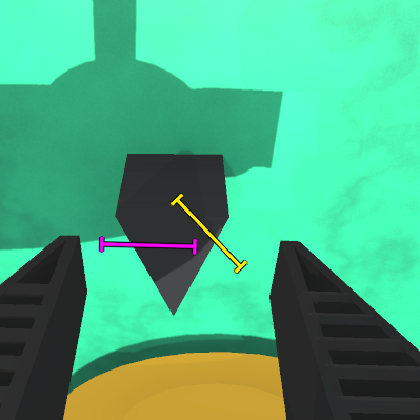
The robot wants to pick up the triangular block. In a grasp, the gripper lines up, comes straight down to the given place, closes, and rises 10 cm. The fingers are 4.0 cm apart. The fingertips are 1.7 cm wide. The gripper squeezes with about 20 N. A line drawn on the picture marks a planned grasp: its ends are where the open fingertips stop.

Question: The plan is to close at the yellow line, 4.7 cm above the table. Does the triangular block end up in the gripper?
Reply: No
